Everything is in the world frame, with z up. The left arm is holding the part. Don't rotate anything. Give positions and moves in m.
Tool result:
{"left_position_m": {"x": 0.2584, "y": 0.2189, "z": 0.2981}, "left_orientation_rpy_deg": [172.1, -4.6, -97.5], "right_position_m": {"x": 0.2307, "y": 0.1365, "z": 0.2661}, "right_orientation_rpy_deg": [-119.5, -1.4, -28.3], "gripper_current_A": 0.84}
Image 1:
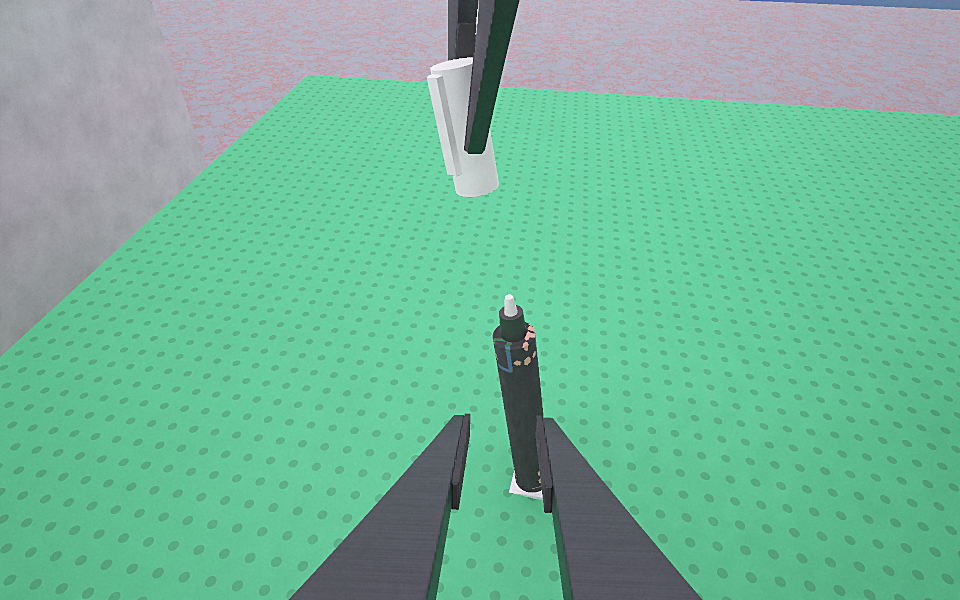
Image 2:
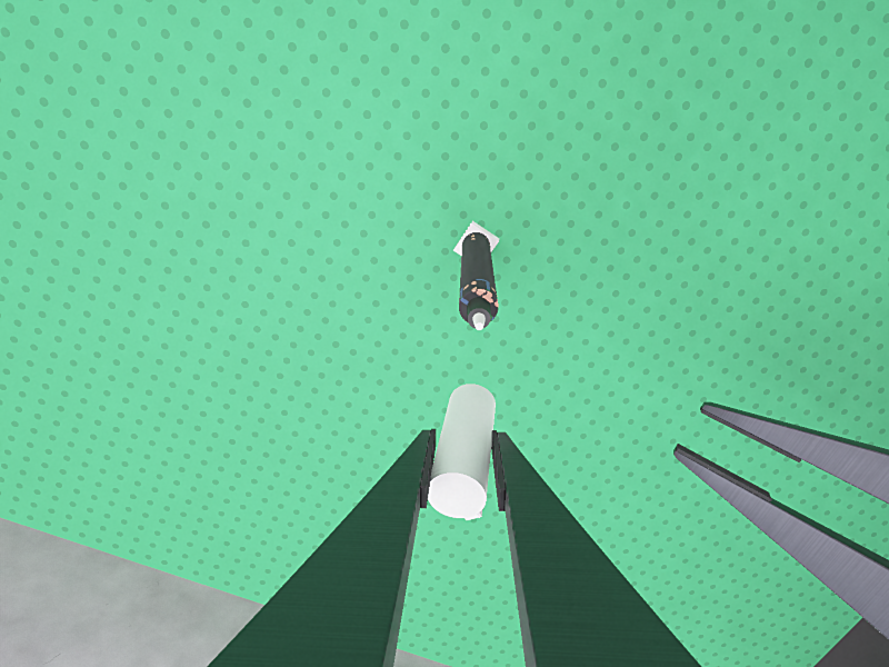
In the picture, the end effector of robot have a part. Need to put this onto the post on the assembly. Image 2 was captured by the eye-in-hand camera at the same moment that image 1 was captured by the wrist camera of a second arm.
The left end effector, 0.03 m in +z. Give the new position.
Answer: {"x": 0.2584, "y": 0.2189, "z": 0.3281}
